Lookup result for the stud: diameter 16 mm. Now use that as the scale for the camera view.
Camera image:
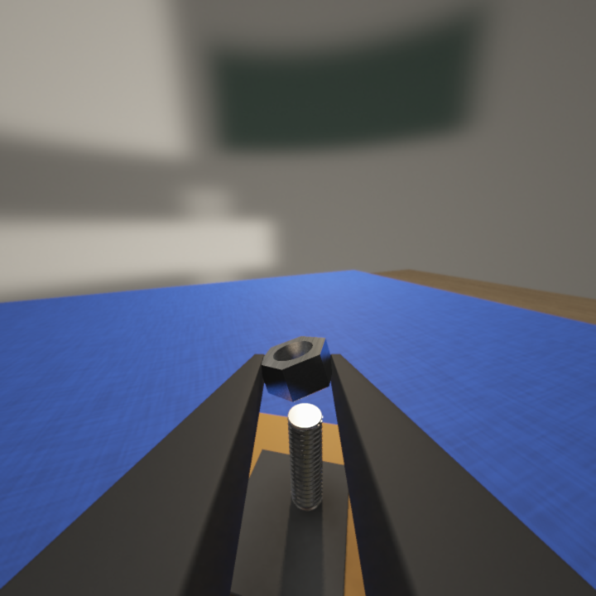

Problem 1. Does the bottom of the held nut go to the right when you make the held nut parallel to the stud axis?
No

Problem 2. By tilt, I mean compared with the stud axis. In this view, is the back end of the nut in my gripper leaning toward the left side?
Yes

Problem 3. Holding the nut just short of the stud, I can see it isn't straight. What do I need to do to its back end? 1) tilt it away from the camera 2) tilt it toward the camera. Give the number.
2

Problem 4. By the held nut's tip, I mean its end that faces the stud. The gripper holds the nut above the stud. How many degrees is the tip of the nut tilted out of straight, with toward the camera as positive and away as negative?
+4°

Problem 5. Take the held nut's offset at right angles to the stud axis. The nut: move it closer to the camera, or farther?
Farther

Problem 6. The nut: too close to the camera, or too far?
Too close
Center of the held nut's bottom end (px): (302, 379)
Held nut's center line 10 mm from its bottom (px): (295, 358)
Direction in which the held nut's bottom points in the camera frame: [0.28, 0.94, 0.20]
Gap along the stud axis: 19 mm
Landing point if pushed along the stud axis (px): (303, 417)
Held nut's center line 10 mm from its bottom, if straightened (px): (301, 358)
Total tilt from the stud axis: 15°
